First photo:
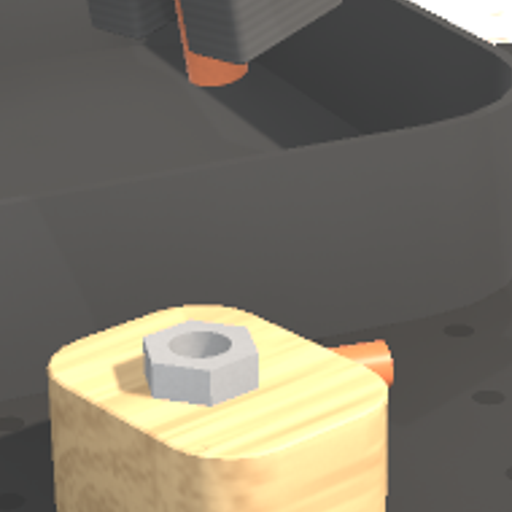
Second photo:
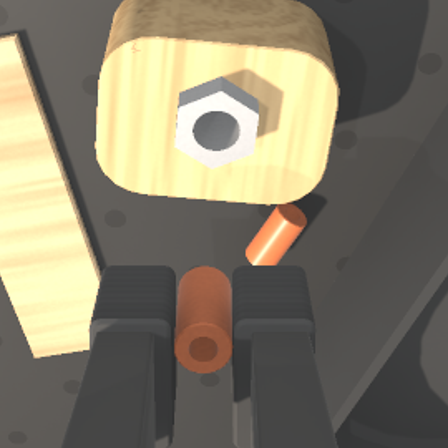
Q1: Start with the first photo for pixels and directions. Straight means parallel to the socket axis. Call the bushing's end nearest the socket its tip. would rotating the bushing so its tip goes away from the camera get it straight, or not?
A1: no

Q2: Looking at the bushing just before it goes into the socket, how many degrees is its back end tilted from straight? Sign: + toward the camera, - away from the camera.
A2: +8°

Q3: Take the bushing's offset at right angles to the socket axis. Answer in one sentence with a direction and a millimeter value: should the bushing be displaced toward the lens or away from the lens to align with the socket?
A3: It should be displaced 1.1 mm toward the lens.

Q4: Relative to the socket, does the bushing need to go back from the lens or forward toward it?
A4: Forward toward the lens, 1.1 mm.

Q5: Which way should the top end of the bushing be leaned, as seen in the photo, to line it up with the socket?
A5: Right

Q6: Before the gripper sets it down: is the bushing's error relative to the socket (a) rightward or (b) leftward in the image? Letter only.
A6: a

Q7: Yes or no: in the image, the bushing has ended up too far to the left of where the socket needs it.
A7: No

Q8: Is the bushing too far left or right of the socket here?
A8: right
